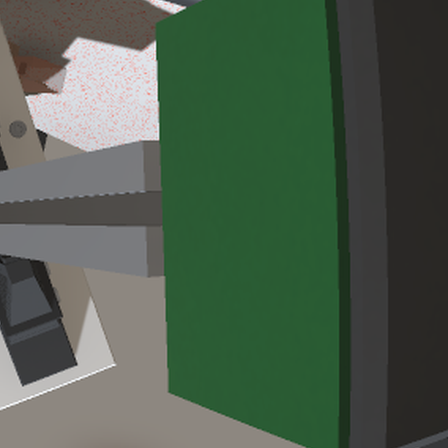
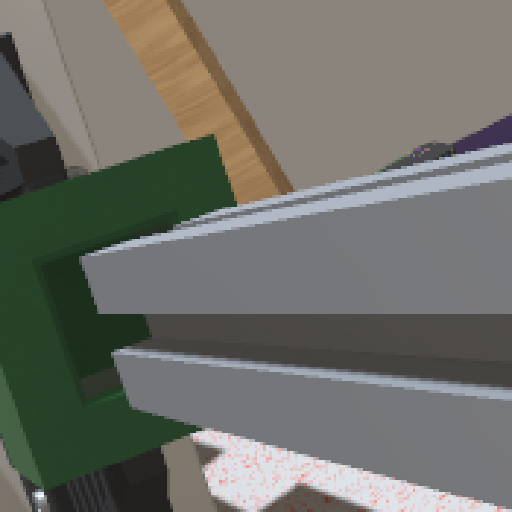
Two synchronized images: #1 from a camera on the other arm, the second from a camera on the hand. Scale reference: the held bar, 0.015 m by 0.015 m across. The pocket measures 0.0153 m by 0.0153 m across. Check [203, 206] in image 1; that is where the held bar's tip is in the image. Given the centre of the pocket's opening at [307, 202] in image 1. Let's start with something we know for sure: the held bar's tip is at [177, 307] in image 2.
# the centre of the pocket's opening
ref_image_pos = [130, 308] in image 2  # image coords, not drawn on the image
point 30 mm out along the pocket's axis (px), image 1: [155, 208]
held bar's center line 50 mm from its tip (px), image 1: [52, 211]
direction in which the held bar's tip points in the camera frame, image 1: [0.46, -0.01, -0.89]
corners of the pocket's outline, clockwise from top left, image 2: [41, 264], [172, 219], [216, 351], [87, 398]
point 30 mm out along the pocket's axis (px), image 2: [214, 306]
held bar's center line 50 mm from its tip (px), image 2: [409, 304]
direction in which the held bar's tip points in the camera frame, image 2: [-0.26, -0.02, 0.97]
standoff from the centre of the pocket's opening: 18.4 mm
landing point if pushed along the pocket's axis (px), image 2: [130, 308]
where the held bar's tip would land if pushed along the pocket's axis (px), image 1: [307, 203]

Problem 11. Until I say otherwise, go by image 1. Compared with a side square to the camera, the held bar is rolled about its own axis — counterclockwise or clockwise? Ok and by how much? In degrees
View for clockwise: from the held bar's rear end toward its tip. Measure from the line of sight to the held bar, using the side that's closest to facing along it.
0°

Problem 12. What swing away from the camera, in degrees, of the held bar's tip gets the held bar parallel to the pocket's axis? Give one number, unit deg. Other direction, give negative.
0

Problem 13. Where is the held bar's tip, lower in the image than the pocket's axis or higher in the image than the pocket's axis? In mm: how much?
0.0 mm
